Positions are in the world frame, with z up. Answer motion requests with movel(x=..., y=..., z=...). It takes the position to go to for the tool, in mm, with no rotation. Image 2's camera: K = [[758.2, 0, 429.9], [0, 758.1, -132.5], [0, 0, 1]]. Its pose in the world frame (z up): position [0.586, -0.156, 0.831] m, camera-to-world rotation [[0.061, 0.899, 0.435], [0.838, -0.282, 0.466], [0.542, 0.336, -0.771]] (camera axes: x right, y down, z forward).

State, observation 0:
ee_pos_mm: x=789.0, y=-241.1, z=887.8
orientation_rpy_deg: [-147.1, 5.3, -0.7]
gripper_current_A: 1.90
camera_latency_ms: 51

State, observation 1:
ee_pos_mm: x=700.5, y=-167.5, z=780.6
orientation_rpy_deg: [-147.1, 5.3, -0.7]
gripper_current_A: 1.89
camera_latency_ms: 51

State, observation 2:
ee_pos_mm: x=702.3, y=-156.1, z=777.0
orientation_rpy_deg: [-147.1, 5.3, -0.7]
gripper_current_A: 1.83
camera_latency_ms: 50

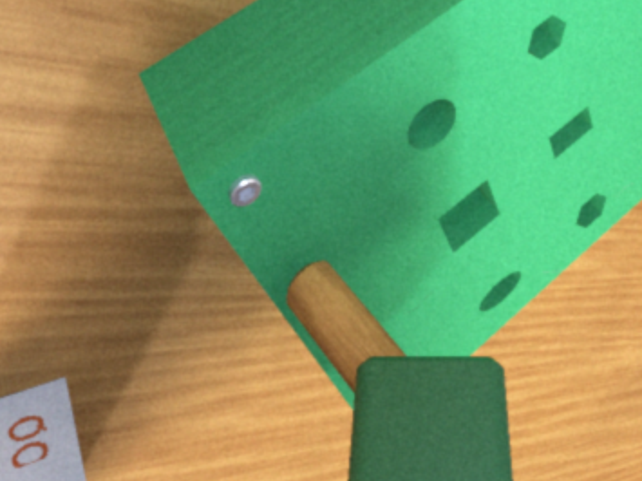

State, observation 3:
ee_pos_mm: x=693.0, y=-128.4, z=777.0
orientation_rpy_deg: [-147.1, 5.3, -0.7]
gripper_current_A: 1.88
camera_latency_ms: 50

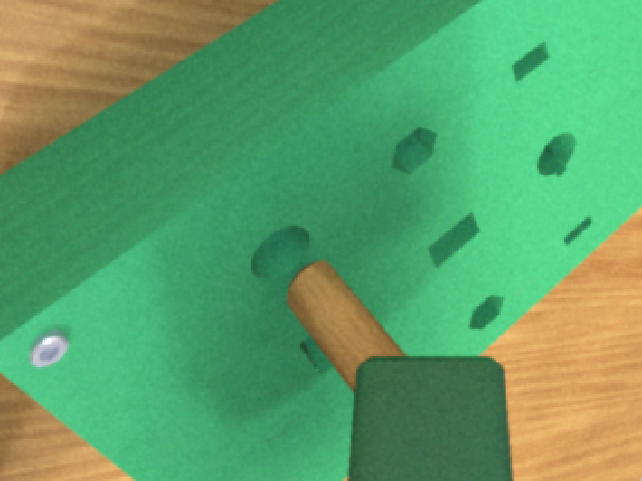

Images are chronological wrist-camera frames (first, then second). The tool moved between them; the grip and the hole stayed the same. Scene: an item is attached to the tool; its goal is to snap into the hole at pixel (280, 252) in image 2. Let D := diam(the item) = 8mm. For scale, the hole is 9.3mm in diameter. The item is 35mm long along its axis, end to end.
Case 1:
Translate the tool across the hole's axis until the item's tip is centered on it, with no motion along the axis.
movel(x=687.7, y=-130.6, z=777.0)
